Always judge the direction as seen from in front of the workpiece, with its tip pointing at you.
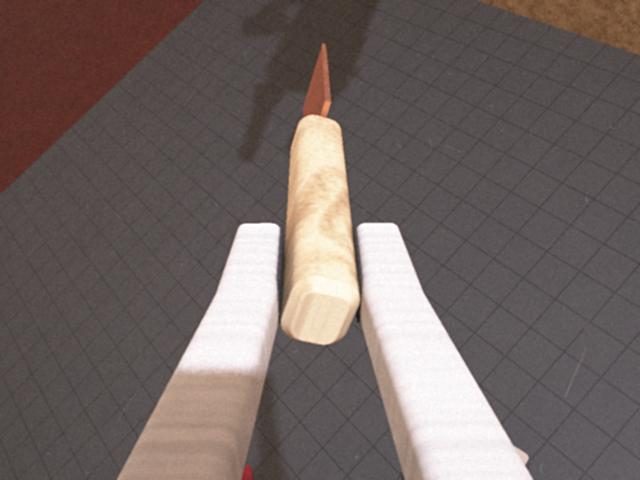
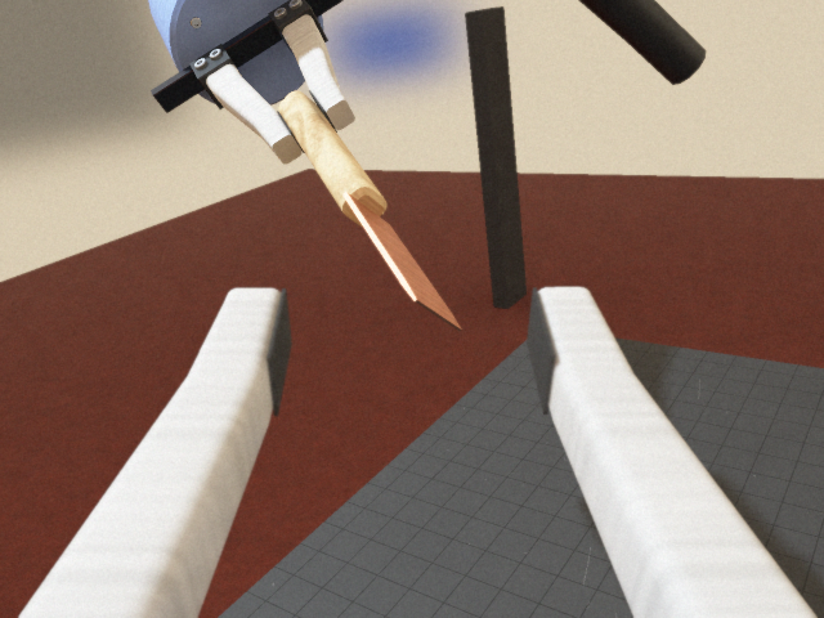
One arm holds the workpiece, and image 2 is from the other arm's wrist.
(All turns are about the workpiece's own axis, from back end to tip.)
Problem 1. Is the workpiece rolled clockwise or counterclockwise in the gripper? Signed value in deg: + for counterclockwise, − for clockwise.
17

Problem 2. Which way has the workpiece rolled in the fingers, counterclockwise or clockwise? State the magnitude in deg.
Counterclockwise, 17 degrees

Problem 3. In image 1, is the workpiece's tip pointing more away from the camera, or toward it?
Away
